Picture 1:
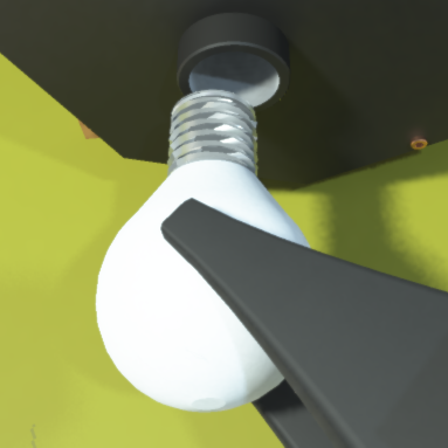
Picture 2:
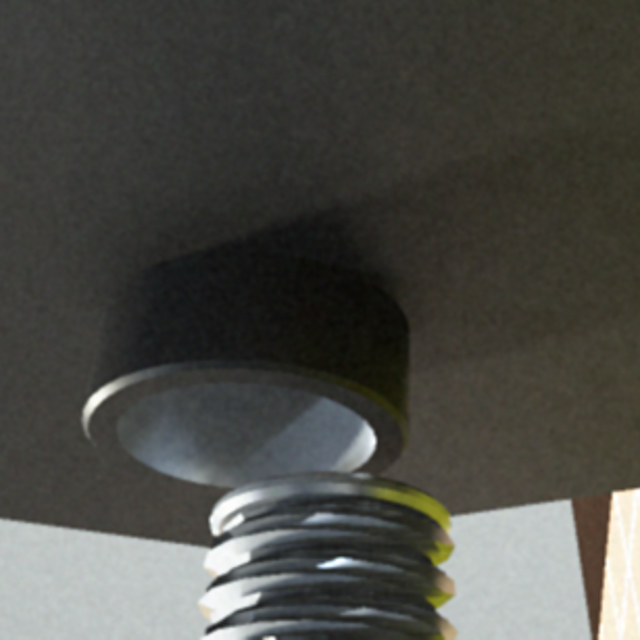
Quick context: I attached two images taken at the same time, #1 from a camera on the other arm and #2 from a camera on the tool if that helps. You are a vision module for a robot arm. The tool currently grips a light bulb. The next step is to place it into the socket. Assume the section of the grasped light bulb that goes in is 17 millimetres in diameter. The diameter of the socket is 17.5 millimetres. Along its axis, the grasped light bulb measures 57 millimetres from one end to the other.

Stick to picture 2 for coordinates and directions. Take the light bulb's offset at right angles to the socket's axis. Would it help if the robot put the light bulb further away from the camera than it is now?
No

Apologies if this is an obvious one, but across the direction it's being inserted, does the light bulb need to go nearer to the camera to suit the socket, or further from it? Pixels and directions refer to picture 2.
nearer

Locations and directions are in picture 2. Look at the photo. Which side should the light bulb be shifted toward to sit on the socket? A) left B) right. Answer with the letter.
A

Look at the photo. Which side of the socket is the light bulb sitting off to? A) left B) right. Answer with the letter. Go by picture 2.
B

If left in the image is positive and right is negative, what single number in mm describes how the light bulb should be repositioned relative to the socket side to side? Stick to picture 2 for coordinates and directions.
+6.2 mm
